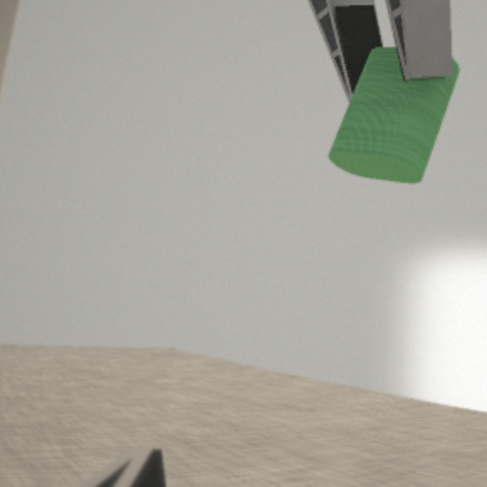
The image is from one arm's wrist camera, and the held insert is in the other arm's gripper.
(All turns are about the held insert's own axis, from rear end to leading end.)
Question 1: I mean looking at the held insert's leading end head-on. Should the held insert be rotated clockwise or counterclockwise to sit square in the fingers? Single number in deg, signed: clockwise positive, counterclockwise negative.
-31
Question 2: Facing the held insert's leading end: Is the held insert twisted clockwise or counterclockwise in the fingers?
Clockwise
